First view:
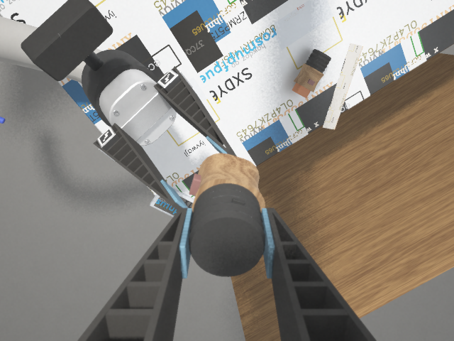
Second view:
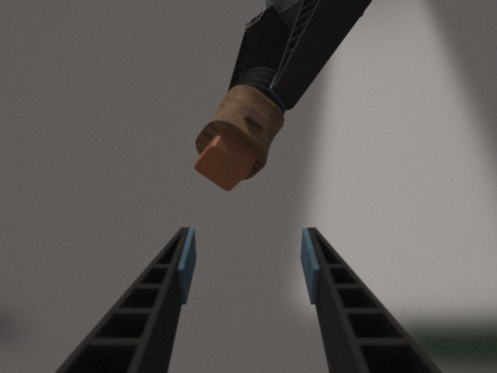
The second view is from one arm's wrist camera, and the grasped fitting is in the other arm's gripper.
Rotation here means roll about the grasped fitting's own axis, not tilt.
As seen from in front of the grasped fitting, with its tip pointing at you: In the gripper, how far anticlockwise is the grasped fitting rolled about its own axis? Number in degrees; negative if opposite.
+17

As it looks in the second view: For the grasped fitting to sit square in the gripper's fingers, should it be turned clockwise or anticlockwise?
Clockwise

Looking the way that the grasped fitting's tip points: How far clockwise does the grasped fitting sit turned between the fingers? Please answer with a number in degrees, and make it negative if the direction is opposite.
+17
